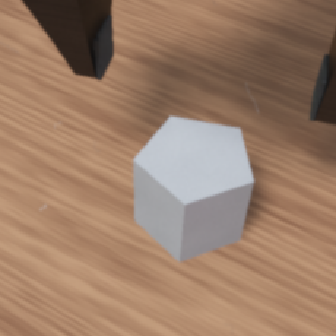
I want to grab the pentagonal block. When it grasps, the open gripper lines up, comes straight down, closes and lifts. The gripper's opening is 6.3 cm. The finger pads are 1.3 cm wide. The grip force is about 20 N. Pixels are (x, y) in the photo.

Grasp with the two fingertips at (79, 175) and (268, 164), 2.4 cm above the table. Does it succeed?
Yes
